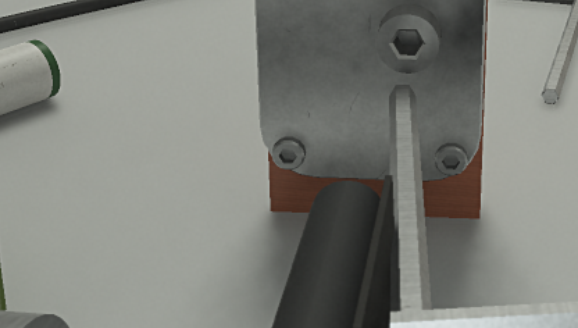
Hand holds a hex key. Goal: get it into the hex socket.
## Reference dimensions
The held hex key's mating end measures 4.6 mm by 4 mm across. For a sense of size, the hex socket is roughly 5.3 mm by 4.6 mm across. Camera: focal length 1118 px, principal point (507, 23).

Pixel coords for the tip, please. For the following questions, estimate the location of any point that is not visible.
(402, 95)
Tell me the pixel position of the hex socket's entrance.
(407, 44)
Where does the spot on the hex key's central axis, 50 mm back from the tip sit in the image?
(407, 221)
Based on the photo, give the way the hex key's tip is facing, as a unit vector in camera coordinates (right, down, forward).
[-0.10, -0.27, 0.96]
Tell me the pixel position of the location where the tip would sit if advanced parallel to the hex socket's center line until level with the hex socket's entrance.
(404, 85)
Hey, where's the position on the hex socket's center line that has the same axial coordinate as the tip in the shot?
(405, 52)
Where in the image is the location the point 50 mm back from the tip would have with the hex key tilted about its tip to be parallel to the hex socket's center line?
(369, 247)
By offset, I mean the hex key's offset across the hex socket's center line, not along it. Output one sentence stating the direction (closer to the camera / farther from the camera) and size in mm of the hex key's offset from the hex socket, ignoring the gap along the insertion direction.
The hex key is 8 mm farther from the camera.
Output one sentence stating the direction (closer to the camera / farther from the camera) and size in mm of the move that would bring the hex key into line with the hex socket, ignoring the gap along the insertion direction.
Move it 8 mm closer to the camera.
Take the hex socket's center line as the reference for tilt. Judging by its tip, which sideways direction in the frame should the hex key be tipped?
Right
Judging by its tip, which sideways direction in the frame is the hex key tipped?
Left
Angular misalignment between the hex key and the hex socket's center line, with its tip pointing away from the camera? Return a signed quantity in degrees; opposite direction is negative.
6
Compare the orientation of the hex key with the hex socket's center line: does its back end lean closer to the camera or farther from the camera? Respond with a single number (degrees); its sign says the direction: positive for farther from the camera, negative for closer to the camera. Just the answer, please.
-6
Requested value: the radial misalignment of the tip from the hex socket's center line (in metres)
0.008 m
